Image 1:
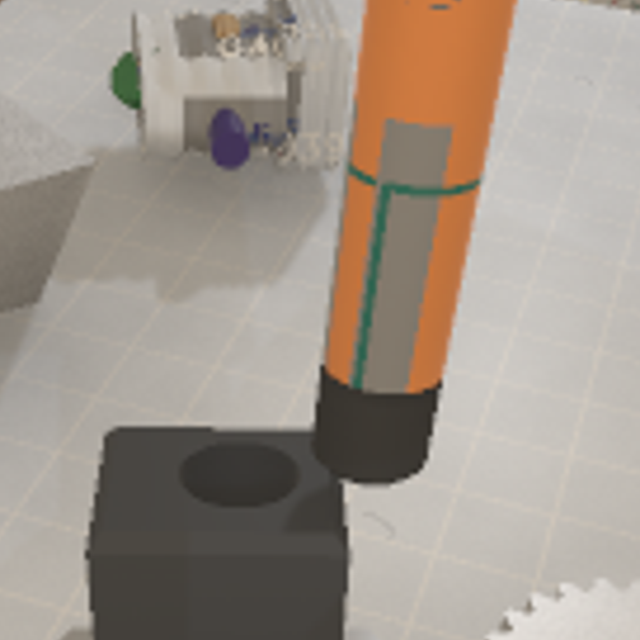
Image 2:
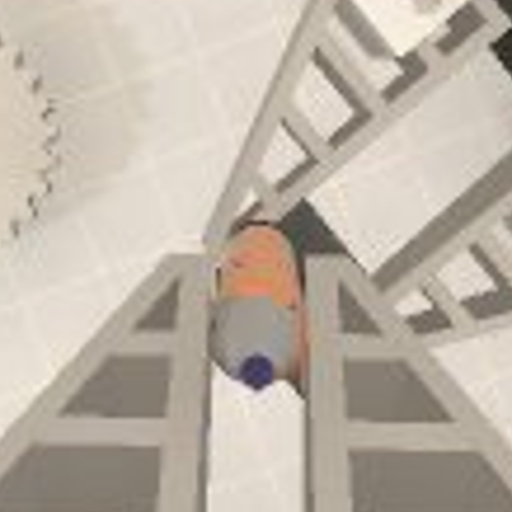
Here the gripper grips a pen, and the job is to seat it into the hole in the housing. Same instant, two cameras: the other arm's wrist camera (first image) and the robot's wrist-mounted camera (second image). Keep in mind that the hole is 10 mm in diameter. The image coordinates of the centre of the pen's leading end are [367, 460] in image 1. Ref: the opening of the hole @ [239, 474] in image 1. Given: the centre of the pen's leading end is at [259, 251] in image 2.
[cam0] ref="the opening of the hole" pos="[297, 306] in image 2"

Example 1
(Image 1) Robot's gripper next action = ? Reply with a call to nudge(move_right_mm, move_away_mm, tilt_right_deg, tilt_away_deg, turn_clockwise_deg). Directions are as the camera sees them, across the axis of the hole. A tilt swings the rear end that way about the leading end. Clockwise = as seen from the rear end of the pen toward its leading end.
nudge(-10.3, 0.5, -3, 1, 0)
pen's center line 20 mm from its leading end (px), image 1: [407, 209]
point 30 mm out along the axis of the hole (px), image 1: [243, 75]
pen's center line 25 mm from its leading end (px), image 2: [259, 275]
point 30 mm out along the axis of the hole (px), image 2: [309, 359]
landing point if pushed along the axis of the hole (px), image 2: [259, 248]
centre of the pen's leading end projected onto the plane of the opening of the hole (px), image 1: [365, 482]
